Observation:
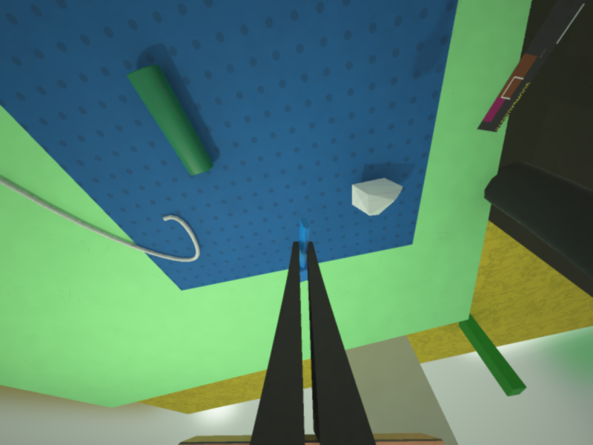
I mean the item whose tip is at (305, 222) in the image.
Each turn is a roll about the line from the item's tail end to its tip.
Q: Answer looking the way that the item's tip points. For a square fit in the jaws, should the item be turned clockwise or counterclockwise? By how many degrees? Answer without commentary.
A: Counterclockwise, 19 deg
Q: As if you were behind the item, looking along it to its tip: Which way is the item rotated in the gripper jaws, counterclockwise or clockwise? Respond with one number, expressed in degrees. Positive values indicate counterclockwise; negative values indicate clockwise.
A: -19
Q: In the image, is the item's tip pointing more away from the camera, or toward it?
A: Toward
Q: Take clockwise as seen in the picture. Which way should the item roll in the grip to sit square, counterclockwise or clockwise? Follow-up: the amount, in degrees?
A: Clockwise, 19 deg
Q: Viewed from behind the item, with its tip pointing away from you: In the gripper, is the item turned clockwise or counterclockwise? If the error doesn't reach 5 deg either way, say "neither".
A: Clockwise
